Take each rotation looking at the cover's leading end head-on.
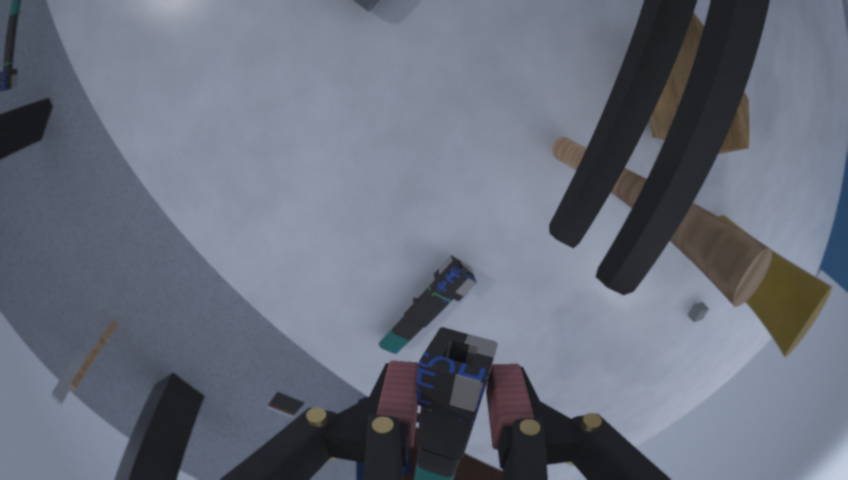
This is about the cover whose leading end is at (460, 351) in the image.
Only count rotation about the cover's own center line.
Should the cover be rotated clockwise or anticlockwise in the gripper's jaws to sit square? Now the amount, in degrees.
18 deg anticlockwise
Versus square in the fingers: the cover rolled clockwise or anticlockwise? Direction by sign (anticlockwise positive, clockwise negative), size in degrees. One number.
-18
